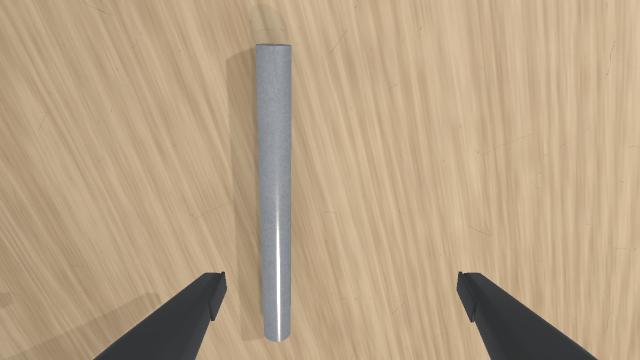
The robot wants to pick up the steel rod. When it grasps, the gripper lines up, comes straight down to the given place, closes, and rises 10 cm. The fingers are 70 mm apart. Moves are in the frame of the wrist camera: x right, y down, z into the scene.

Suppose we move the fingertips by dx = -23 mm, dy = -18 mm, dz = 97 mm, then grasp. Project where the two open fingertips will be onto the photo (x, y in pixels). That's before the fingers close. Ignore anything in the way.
(226, 203) and (353, 202)

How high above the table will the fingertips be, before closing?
7 mm

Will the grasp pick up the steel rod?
Yes
